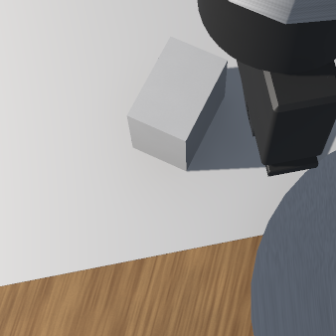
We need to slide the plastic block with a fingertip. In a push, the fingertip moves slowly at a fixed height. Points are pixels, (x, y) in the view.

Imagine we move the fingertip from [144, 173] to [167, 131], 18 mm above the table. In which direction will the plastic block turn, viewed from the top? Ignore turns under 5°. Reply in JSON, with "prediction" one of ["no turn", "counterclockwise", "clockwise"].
{"prediction": "no turn"}
